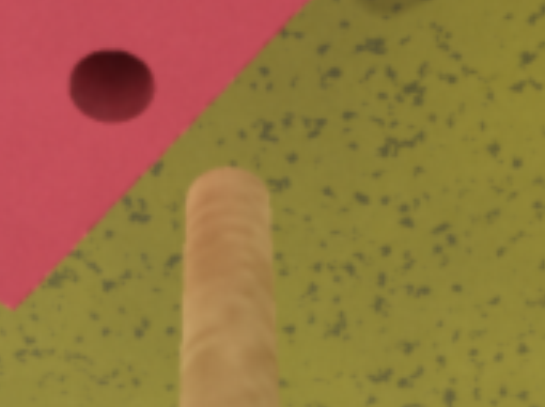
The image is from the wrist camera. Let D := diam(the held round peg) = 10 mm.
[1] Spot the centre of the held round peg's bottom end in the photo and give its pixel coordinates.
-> [228, 202]

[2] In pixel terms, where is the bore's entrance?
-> [111, 86]

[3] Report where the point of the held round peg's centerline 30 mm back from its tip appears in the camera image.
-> [229, 364]

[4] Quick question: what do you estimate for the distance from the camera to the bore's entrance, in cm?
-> 19.1 cm

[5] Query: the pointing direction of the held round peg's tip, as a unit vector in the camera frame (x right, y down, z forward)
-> [-0.01, -0.45, 0.89]

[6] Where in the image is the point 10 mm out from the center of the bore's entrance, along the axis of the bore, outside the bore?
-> [108, 132]

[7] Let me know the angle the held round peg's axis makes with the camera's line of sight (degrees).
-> 33.4 deg

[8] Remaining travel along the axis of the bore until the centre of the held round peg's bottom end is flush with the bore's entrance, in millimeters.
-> 4.5 mm

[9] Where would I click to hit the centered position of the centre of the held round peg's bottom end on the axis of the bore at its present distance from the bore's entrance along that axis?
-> [110, 107]

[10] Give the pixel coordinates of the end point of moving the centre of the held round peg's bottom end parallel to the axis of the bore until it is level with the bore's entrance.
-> [227, 181]

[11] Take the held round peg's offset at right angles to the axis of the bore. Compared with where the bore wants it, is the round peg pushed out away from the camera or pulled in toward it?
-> Pushed out

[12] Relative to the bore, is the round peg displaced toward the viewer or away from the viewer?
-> Away from the viewer

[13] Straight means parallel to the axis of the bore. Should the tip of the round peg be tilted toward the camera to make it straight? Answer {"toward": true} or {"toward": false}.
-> {"toward": true}
